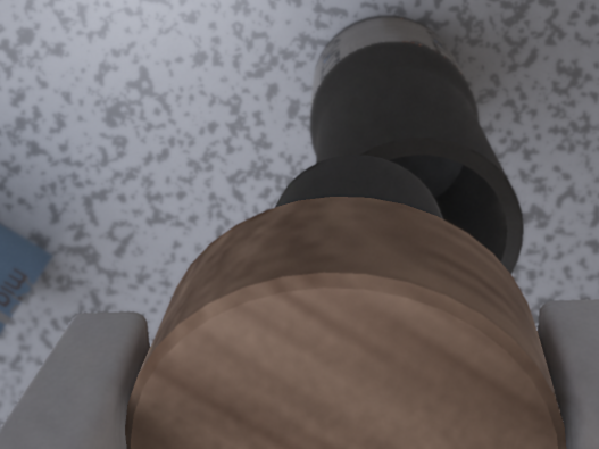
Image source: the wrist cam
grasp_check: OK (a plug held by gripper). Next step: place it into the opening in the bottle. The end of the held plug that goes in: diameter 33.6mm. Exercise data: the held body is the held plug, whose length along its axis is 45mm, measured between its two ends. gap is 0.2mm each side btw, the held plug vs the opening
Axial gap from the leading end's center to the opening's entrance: 18 mm
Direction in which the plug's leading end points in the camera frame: [0.05, -0.32, 0.95]
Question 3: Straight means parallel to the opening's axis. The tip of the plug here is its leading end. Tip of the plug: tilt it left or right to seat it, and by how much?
Left by 4°
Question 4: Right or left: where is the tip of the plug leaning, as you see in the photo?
right
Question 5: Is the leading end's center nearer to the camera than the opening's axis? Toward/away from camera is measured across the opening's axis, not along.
Yes
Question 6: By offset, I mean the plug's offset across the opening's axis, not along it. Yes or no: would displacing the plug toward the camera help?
No
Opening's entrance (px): [418, 237]
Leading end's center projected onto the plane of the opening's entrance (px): [354, 182]
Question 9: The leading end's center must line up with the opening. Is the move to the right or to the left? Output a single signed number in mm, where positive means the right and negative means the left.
10
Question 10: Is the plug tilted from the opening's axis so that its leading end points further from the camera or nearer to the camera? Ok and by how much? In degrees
3 deg nearer
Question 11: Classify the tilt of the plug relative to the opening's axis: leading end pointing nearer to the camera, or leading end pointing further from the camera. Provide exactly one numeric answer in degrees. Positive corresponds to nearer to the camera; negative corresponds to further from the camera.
3
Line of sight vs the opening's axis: 31 deg
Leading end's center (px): [357, 231]
